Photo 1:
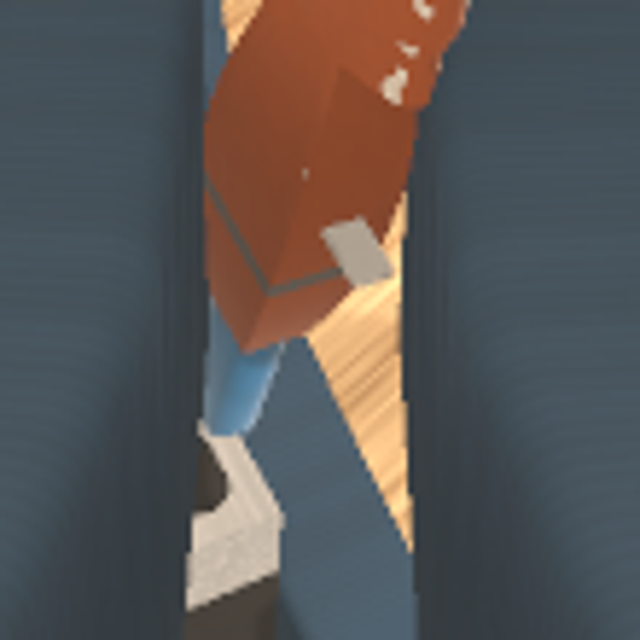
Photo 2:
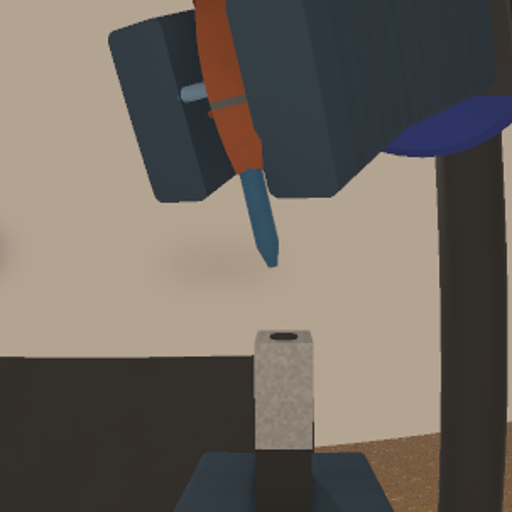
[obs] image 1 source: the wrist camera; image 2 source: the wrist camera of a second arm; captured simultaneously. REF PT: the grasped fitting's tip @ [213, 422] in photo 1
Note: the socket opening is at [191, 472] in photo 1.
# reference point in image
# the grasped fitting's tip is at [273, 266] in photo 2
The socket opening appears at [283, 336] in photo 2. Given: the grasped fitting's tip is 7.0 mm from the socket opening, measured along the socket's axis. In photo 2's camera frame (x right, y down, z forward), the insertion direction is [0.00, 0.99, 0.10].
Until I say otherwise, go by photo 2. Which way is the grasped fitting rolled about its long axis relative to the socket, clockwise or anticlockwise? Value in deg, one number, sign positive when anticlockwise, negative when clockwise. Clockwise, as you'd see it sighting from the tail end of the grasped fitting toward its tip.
-1

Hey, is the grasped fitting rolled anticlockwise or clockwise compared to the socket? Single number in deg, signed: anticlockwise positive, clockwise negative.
-1

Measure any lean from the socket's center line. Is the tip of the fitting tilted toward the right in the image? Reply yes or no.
yes

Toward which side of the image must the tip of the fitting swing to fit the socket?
Left

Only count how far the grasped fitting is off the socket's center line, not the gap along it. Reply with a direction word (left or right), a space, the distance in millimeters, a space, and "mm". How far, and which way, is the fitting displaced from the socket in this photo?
left 1.1 mm

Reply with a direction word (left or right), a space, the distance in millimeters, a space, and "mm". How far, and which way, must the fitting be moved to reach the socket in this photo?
right 1.1 mm

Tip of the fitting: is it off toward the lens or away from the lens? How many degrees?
Away from the lens, 4°

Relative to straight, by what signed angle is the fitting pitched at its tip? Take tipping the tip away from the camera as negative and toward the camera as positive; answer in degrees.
-4°

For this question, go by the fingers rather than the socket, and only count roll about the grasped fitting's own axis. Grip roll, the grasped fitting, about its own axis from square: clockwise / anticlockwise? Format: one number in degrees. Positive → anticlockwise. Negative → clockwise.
27
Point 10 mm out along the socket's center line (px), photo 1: [184, 400]
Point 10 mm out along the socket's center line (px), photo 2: [283, 235]
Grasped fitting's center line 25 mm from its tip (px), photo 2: [217, 28]
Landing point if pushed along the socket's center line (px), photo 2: [273, 335]
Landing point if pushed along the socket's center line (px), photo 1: [216, 470]
